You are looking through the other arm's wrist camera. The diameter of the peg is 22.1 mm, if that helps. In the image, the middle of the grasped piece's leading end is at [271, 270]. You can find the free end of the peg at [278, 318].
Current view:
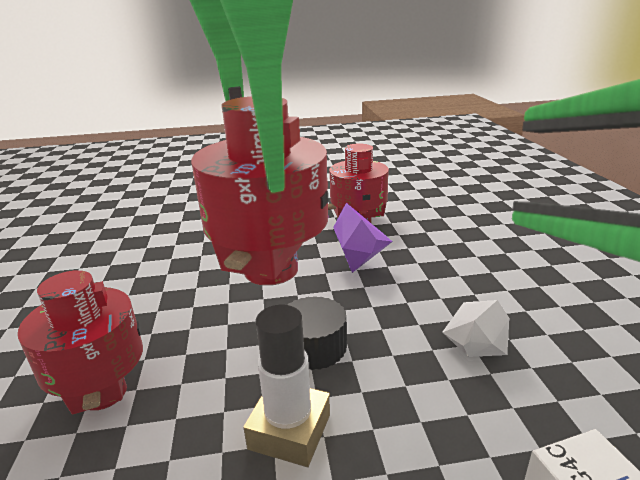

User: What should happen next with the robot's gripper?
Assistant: Shift the grasped piece 1 mm right and 19 mm closer to the camera. Then slide it straight on.

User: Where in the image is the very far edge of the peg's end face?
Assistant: [277, 304]

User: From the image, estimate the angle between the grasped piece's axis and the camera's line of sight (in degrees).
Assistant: 57.8 deg

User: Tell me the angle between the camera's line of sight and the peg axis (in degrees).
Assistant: 52.7 deg

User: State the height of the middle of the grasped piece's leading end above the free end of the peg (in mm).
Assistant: 15 mm

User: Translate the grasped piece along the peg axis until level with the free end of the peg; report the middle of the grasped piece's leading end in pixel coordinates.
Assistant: [273, 296]

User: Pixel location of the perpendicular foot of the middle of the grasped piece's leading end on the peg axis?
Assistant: [276, 291]
